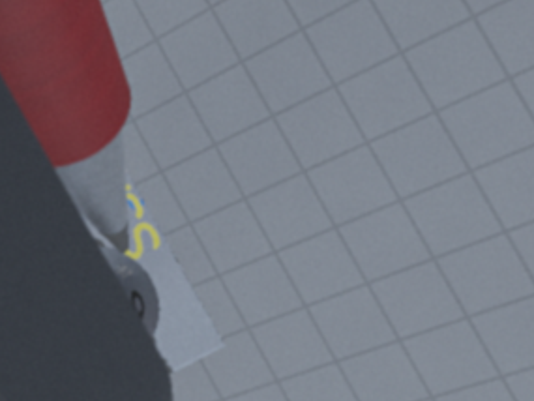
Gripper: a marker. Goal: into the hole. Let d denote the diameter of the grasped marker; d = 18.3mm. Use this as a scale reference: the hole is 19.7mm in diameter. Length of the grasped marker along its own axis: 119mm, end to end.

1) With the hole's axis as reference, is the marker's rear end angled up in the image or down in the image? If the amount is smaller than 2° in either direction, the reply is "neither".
up
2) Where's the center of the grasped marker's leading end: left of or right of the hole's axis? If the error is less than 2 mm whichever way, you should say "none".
none
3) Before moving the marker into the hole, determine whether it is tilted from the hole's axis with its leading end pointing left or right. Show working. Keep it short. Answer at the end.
Leading end at (123, 248)
50 mm back along its center line: (36, 54)
If it were straight, that would be at (288, 125)
The difference has a component of 212.7 px left
At about 8.28 px/mm, that's 212.7 / 8.28 = 25.7 mm
Its rear end leans asin(25.7 / 50) = 31° that way, so its leading end points right
Final answer: right
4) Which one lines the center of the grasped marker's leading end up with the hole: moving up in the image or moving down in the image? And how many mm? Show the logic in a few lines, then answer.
Leading end at (123, 248), hole at (103, 302)
Gap along the axis ≈ 8.5 mm
Pushed straight in, it lands at (105, 261)
Its miss has a component of 41.3 px up in the image
Scale that way ≈ 5.76 px/mm
Offset = 41.3 / 5.76 = 7.2 mm
Final answer: down, 7.2 mm
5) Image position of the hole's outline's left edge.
(47, 300)
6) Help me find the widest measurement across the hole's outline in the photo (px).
120 px
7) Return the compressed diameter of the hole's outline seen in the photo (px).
106 px
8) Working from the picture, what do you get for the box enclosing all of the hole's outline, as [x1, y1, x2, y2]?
[47, 246, 159, 361]
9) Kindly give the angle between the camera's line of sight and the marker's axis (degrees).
30°
